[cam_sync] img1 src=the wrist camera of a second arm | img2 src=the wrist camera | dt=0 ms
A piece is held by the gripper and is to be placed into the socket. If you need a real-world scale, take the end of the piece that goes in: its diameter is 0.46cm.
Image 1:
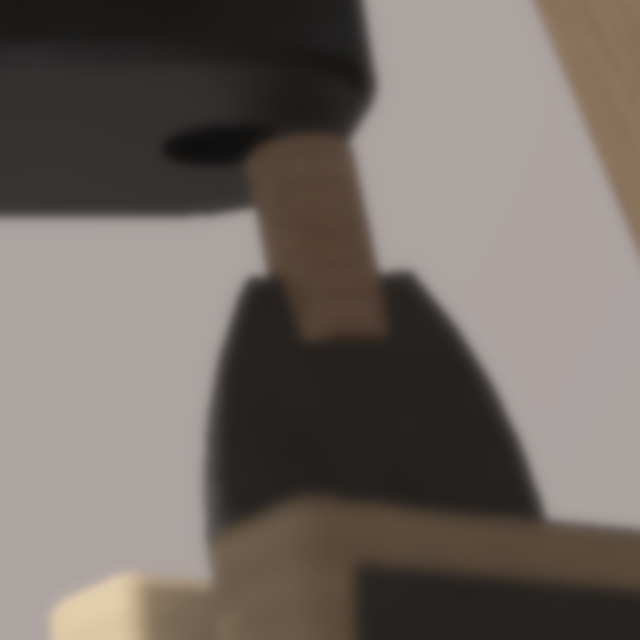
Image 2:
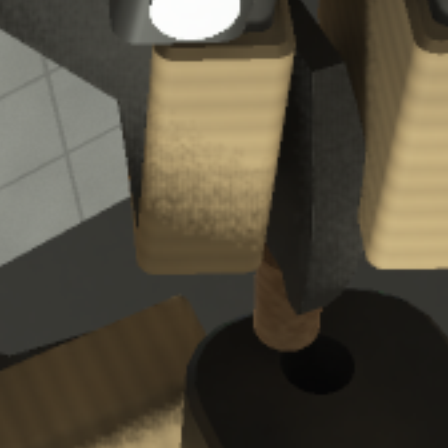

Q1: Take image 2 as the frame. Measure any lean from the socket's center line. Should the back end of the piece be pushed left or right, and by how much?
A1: Right, 3°

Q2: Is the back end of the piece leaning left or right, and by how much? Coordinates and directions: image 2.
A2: Left, 3°

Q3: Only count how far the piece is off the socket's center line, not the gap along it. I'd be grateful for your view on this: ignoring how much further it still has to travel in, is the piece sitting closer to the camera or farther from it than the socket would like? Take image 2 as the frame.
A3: farther

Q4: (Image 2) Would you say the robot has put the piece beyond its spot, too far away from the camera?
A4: Yes

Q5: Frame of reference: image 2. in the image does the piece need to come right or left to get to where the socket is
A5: right

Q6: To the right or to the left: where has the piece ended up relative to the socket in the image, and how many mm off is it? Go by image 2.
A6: To the left, 2.5 mm

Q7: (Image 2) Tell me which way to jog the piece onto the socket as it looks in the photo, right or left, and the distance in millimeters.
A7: Right, 2.5 millimeters
